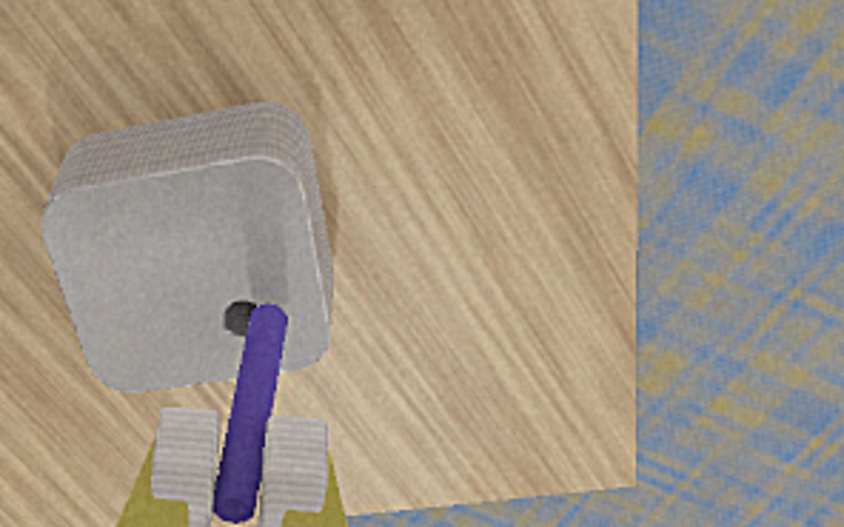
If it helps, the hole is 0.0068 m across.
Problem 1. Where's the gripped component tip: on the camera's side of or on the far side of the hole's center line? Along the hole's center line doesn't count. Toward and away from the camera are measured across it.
camera's side
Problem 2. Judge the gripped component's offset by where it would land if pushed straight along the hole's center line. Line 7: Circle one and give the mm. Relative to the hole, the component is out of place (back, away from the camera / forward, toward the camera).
Forward, toward the camera, 2.7 mm
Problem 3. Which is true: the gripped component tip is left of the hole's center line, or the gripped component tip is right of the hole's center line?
right
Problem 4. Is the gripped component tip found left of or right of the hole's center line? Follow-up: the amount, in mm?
right, 4.1 mm
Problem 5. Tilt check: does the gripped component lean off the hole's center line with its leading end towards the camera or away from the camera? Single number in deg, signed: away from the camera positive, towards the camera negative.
-3
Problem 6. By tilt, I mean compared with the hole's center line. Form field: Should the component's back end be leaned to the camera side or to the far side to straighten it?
The back end should be leaned 3° to the camera side.
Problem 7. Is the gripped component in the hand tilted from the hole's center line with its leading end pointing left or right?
right
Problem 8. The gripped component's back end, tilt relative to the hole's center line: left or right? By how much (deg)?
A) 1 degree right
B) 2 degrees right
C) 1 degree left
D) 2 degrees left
D
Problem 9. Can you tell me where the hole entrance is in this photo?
[243, 319]
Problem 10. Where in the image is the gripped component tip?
[269, 317]
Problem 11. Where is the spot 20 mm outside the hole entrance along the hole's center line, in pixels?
[233, 391]
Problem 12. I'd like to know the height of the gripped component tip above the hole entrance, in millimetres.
2.6 mm
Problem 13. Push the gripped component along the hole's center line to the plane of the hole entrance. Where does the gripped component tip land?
[270, 308]
